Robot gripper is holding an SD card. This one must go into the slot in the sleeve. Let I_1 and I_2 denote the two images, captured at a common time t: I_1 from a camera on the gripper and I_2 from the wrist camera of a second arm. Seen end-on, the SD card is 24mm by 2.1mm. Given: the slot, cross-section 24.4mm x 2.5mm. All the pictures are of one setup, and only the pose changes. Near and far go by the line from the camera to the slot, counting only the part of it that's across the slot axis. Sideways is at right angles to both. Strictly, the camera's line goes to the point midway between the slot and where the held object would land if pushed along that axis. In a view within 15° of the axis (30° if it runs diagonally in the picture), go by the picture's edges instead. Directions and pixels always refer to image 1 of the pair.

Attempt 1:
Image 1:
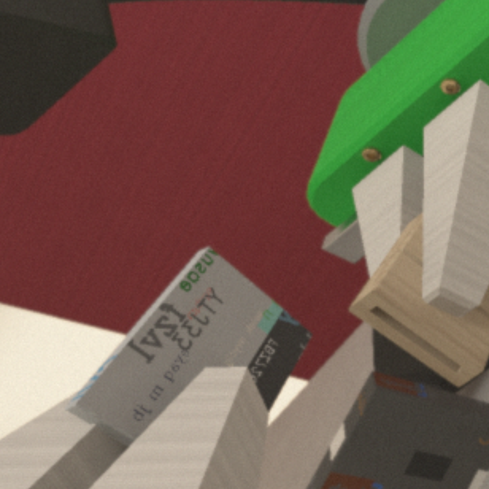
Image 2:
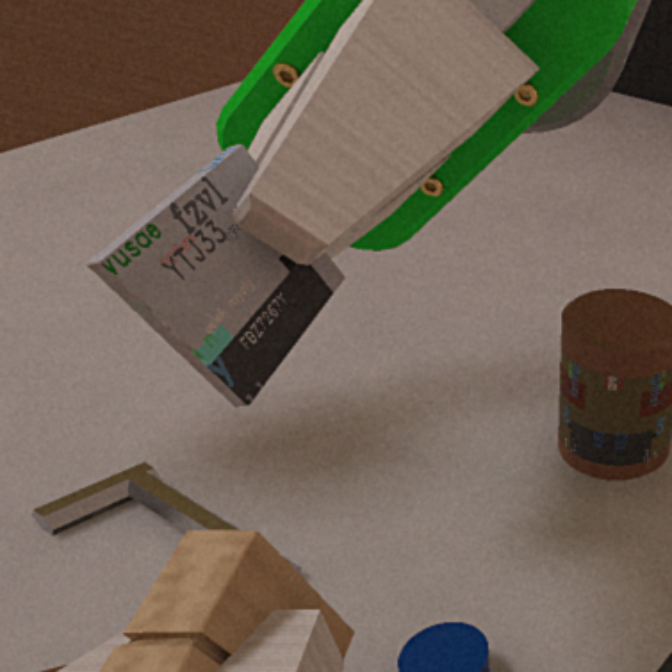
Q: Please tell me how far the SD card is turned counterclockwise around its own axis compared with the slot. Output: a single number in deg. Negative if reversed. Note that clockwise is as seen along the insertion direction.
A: -14.4
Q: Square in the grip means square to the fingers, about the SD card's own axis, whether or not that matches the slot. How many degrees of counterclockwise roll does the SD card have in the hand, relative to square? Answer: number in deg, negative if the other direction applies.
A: 26.4
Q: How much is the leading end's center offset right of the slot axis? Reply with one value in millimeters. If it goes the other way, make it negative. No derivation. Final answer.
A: -29.5
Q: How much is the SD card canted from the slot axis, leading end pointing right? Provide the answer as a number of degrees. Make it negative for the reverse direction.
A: -5.8
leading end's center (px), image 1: [259, 294]

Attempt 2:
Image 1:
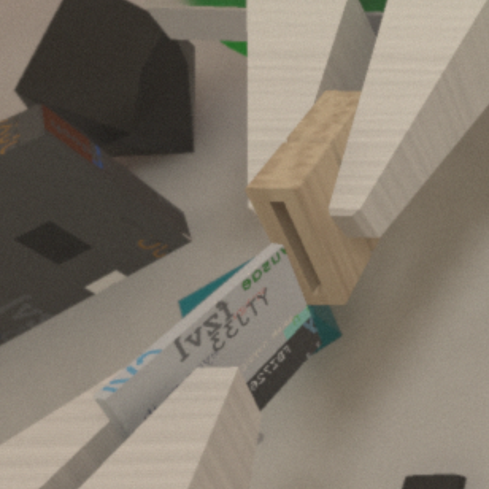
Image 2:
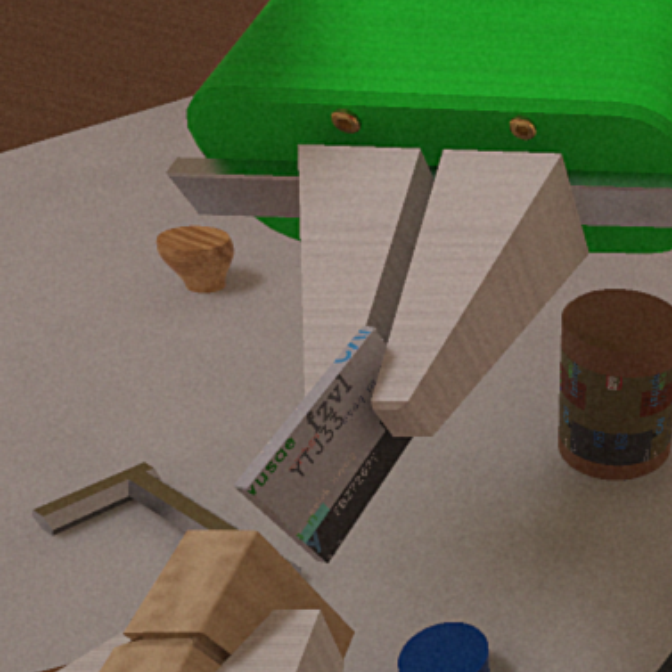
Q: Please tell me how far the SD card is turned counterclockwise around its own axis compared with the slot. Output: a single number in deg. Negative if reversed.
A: 0.0
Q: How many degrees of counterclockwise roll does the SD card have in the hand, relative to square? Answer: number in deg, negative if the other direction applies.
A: -0.5
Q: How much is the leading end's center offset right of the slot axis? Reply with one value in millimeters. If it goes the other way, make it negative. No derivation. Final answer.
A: 3.9
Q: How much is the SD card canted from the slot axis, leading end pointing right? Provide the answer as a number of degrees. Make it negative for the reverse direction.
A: 12.8
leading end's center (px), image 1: [299, 295]

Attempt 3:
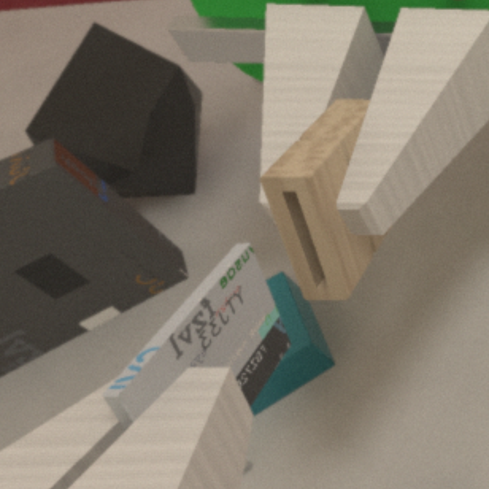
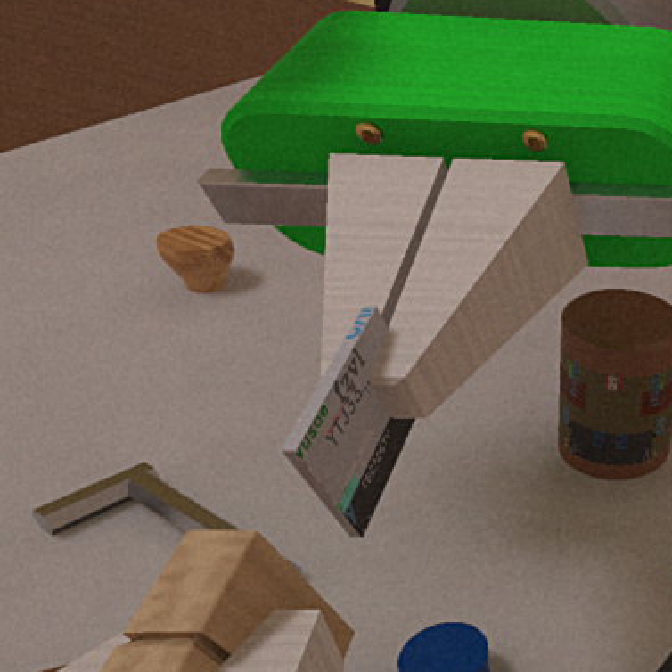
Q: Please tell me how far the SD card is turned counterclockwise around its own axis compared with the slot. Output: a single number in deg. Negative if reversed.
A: 0.0
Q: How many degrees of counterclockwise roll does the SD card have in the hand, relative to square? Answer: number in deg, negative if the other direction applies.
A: 0.0
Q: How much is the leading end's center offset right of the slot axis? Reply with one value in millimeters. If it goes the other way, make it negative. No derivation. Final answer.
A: 0.0
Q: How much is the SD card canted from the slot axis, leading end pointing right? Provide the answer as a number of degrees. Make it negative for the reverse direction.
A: 0.0
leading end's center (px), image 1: [266, 295]

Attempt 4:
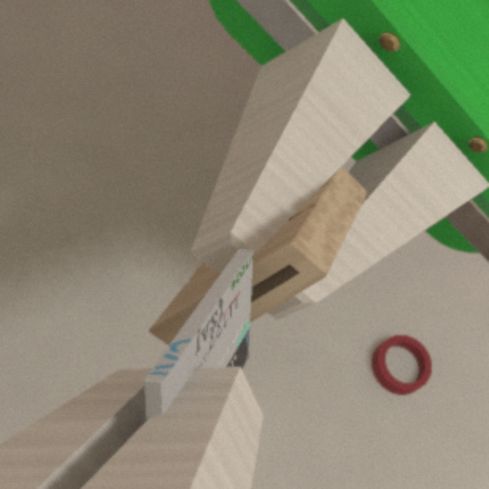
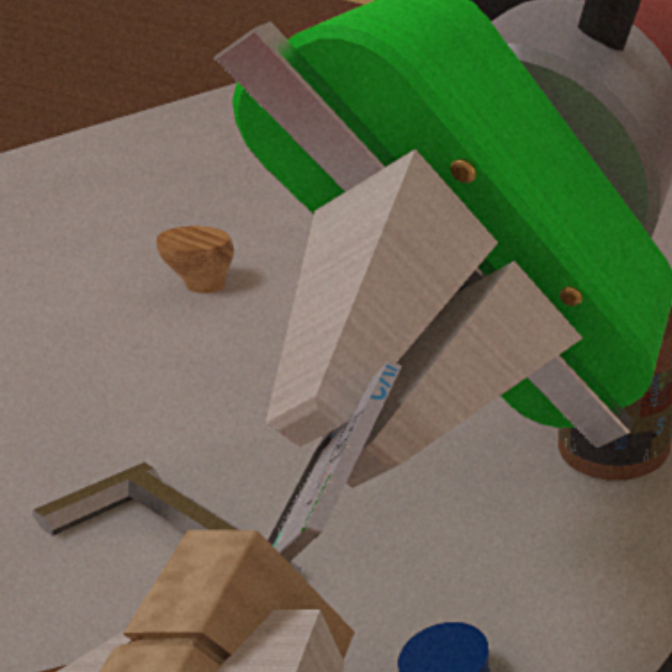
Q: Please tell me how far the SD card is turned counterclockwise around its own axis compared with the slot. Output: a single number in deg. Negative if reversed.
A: 44.0
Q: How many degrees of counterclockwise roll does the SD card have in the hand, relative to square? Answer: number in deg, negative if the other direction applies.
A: -15.2
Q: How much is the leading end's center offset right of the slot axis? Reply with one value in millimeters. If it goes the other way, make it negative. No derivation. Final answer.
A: 0.9
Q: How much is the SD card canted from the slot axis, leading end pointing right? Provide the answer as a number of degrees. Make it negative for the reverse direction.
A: -0.3
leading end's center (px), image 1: [244, 305]

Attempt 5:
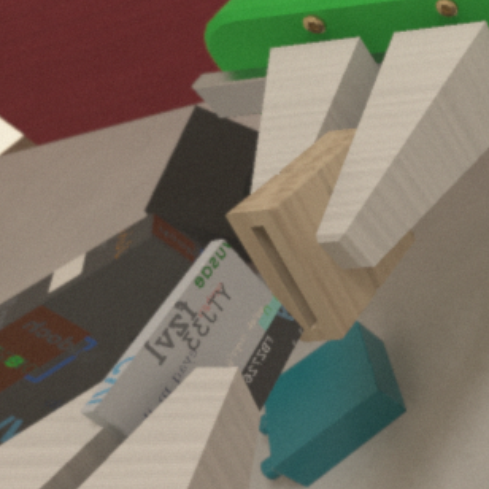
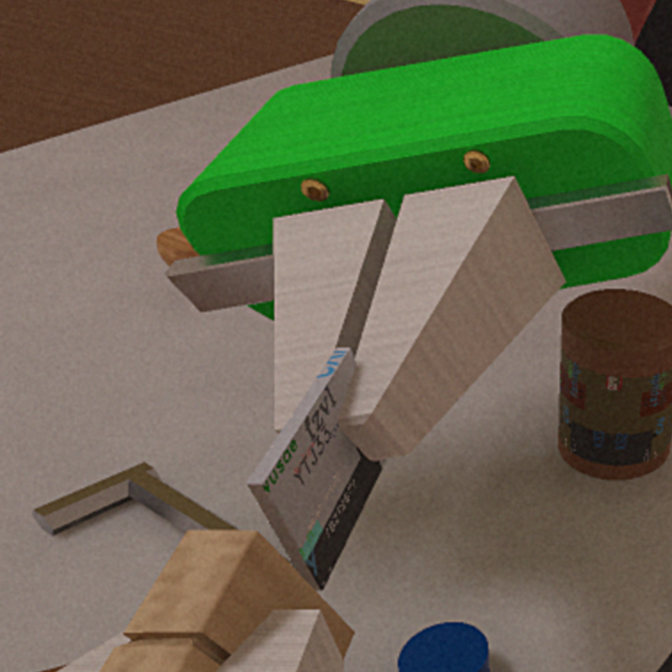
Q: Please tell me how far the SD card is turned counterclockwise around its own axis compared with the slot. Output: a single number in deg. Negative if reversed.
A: 2.4
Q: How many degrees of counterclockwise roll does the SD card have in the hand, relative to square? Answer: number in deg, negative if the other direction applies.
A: 13.2
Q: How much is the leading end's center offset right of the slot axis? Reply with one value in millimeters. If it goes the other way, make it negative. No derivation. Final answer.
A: -2.3
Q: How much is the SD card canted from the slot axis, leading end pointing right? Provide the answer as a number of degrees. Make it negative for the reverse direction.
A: -9.7
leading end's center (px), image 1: [261, 287]

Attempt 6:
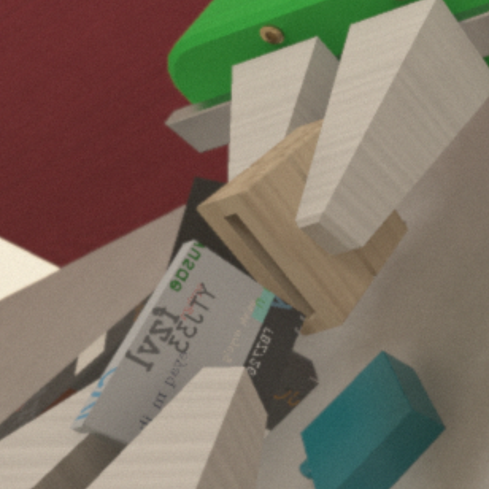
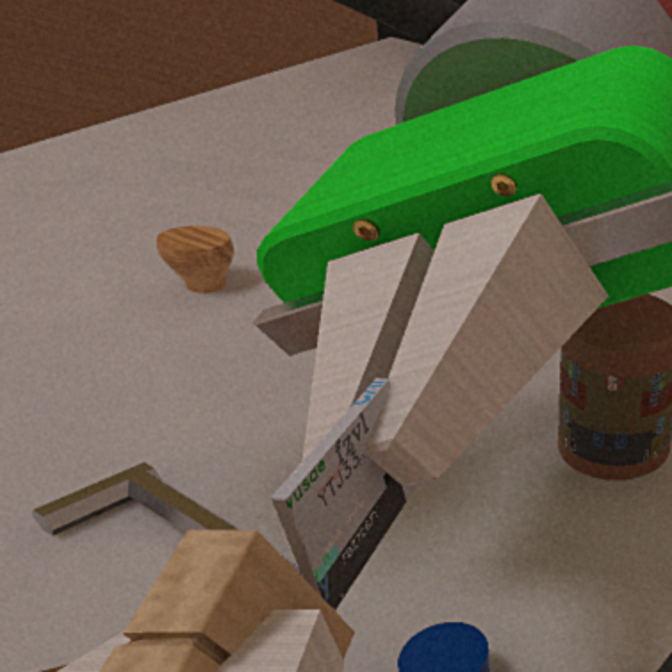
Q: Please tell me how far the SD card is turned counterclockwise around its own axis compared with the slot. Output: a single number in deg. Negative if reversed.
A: 3.0
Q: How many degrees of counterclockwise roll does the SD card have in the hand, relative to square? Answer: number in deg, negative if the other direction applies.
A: 23.4
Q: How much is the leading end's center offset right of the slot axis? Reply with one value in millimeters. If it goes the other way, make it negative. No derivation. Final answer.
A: -1.5
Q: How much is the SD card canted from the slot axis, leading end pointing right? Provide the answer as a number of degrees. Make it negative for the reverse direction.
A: -14.0
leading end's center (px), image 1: [249, 281]
